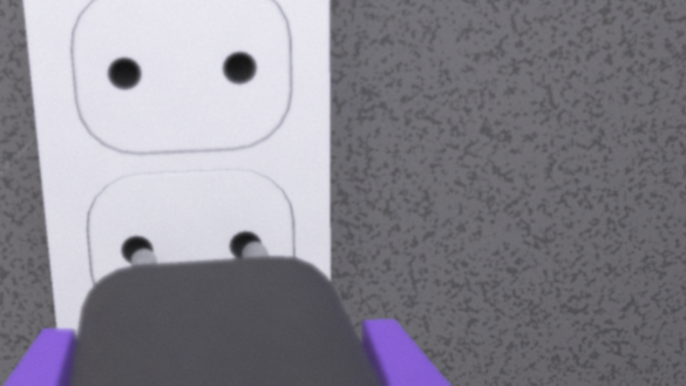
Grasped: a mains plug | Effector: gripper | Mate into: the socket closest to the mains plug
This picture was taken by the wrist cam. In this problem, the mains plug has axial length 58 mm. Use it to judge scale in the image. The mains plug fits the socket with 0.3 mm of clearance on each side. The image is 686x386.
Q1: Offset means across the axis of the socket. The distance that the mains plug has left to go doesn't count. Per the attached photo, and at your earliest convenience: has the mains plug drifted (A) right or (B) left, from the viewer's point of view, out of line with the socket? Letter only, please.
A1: A
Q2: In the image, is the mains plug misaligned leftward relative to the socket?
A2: No
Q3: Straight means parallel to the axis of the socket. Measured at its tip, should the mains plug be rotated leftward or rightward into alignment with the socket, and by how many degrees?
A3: Rightward, 3°
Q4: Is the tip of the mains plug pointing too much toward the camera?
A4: No
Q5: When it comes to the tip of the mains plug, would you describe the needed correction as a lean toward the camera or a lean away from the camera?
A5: Toward
